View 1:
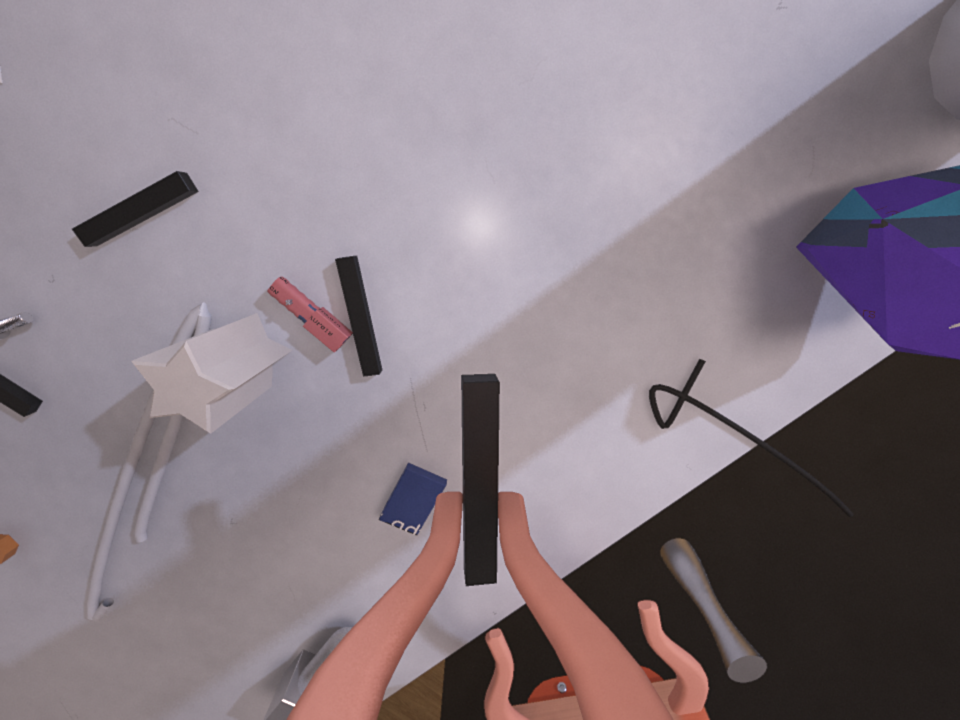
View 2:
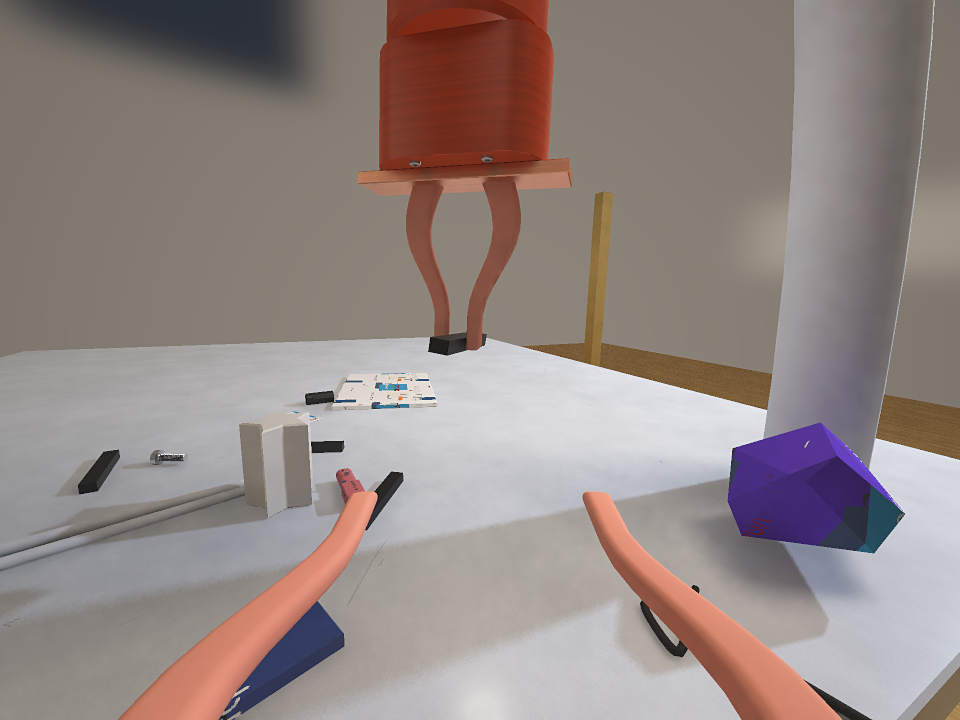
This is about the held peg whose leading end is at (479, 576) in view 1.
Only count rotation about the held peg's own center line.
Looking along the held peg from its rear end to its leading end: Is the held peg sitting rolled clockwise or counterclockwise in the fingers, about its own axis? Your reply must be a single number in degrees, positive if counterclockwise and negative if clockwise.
+7
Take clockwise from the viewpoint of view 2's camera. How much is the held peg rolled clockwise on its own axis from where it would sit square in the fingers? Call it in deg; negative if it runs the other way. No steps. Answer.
+7
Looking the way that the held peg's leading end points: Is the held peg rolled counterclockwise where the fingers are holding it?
yes
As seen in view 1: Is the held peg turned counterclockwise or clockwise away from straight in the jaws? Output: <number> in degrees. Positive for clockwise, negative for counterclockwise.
-7
